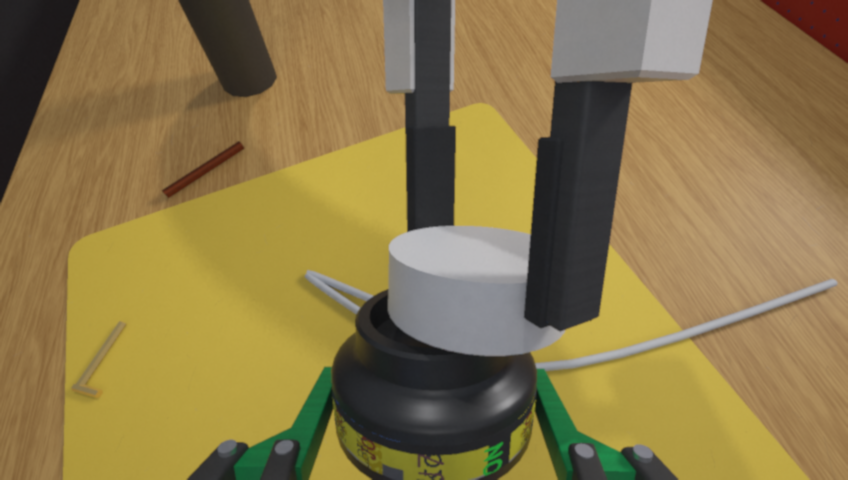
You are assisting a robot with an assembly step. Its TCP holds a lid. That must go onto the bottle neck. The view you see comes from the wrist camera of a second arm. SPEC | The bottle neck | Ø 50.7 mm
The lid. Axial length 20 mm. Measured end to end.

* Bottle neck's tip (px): (434, 312)
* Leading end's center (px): (475, 308)
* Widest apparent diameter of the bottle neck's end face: 152 px
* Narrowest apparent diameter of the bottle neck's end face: 73 px
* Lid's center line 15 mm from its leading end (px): (479, 263)
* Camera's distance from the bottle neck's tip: 13.5 cm
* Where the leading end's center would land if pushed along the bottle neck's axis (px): (475, 316)
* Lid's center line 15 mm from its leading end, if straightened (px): (477, 263)
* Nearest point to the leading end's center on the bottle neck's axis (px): (434, 303)

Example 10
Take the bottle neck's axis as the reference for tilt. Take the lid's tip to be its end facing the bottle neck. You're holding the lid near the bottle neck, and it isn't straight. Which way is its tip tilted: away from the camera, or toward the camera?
toward

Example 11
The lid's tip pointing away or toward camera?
toward

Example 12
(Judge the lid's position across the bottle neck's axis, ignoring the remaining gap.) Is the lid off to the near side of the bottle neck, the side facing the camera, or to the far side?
near

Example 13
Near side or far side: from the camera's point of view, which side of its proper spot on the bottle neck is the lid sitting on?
Near side

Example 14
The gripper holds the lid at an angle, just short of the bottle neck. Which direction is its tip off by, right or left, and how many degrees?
Left, 2 degrees

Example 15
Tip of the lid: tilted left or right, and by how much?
Left by 2°
